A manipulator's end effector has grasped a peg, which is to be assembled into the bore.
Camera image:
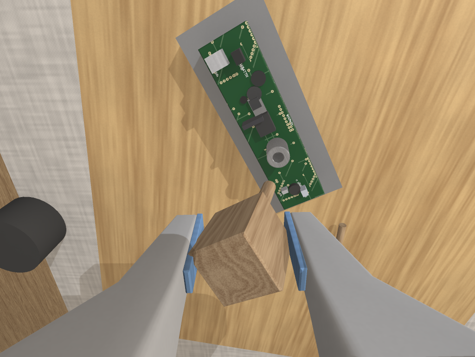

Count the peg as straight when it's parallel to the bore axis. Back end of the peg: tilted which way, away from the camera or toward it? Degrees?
Toward the camera, 5.4°

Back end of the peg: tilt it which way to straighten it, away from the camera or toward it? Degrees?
Away from the camera, 5.4°

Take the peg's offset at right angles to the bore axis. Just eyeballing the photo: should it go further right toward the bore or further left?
It should go further right.

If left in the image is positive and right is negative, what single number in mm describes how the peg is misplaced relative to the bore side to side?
+4.9 mm

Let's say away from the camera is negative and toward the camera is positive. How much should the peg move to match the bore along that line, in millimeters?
-1.3 mm

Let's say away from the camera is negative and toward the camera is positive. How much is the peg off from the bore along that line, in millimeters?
+1.3 mm
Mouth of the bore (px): [278, 157]
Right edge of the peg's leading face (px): [275, 186]
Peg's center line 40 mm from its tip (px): [241, 251]
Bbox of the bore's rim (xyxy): [272, 152, 284, 162]
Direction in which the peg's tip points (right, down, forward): [0.27, -0.38, 0.88]
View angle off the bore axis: 23.5 degrees
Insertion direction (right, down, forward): [0.07, -0.46, 0.89]
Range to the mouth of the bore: 13.5 cm
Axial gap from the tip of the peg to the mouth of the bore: 29.3 mm
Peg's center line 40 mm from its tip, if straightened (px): [272, 263]
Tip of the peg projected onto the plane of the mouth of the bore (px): [267, 156]
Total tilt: 12.1 degrees
